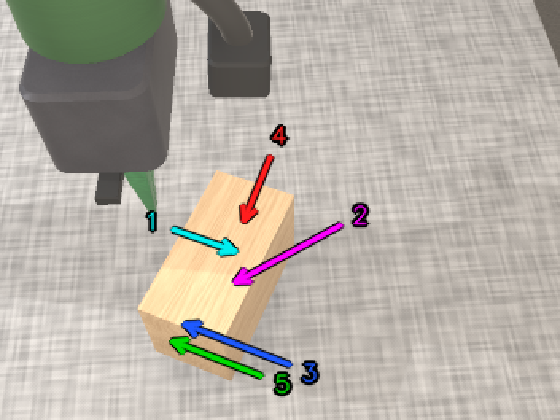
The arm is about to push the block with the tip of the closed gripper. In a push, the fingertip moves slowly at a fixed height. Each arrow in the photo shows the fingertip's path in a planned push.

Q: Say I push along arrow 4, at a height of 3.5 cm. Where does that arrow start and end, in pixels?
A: From (270, 157) to (244, 220)

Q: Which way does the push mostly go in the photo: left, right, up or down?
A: down

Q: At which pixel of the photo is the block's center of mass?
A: (223, 274)

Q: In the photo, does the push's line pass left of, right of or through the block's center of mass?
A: Through it

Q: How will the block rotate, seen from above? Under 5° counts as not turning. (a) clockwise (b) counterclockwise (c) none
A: c
